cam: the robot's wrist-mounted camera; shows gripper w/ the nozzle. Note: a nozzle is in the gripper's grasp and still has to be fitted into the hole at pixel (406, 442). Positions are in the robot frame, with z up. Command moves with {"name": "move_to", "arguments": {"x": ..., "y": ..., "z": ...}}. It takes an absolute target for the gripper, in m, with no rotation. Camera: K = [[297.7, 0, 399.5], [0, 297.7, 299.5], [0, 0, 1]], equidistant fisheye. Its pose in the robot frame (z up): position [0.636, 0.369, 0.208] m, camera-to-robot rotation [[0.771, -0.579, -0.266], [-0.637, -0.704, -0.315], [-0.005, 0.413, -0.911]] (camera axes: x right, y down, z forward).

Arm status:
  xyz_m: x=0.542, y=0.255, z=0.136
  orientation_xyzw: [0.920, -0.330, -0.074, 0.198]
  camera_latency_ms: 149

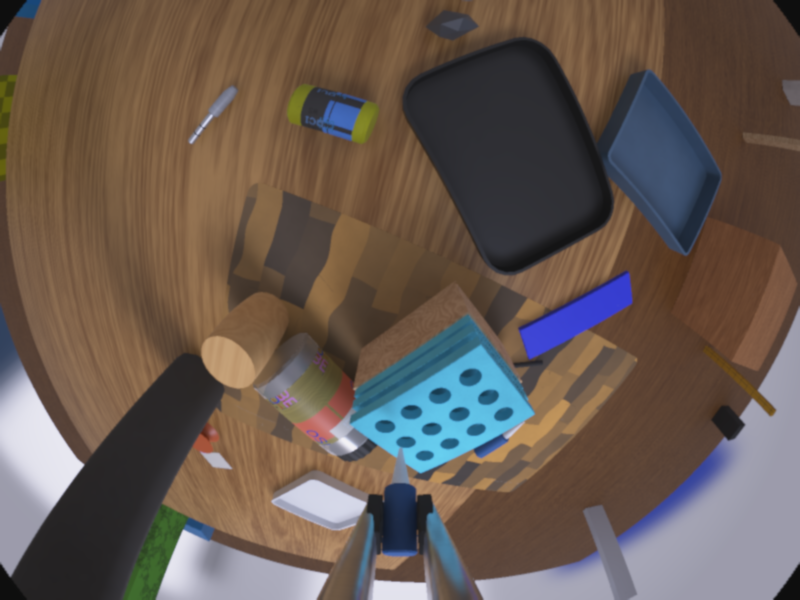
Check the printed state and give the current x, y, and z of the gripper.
x=0.542, y=0.255, z=0.136

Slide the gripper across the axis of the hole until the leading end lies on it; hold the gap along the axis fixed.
{"name": "move_to", "arguments": {"x": 0.537, "y": 0.243, "z": 0.136}}

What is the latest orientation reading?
[0.920, -0.330, -0.074, 0.198]
